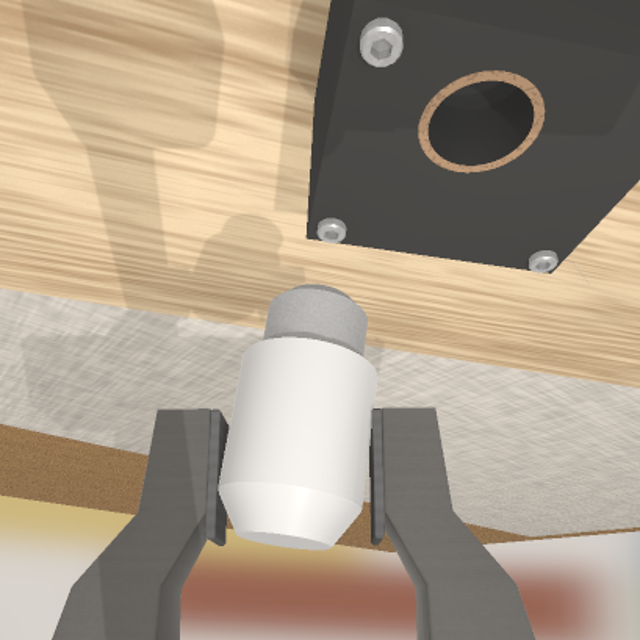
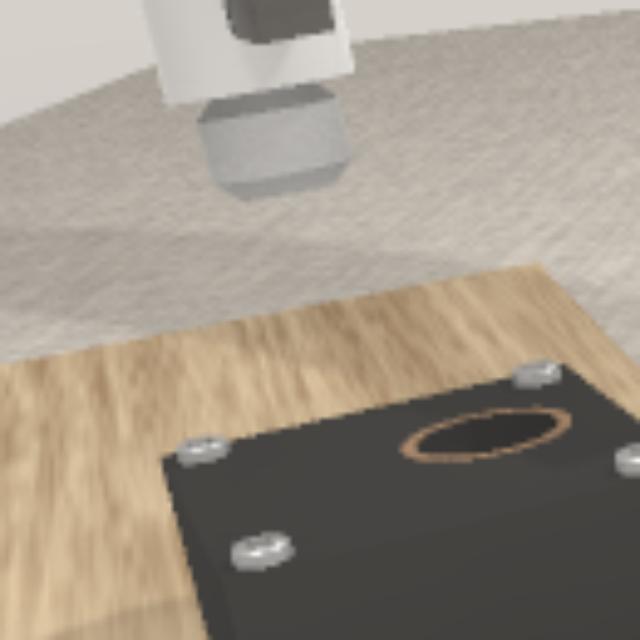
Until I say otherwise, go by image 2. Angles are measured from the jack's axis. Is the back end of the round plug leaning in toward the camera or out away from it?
away
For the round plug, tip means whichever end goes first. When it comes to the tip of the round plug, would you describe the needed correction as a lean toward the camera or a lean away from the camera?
Away
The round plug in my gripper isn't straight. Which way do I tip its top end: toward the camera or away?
Toward the camera.
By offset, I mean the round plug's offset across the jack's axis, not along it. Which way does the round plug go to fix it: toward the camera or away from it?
Toward the camera, 24.1 mm.
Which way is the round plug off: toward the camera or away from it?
Away from the camera, 24.1 mm.
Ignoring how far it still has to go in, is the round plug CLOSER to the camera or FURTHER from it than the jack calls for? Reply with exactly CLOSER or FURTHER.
FURTHER
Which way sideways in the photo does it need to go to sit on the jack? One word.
right
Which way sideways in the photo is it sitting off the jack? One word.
left
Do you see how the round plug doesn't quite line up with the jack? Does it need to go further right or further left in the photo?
It needs to go further right.
